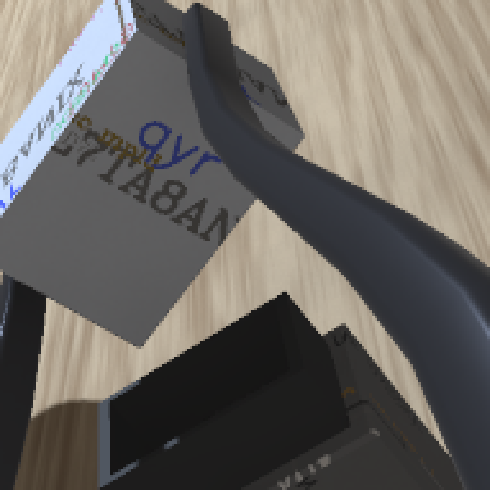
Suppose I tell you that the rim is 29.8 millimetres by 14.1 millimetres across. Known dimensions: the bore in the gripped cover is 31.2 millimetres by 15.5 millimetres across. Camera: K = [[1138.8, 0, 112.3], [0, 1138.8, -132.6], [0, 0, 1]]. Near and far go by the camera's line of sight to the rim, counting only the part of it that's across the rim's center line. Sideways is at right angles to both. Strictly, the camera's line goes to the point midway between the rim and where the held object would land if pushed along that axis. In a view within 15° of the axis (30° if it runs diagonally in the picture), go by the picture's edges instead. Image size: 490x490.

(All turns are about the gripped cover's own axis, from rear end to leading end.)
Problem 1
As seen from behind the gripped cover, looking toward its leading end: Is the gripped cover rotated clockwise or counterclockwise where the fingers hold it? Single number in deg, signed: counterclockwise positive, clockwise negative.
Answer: 7
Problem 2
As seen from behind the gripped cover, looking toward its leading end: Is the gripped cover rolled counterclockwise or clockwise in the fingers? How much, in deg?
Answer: counterclockwise, 7°
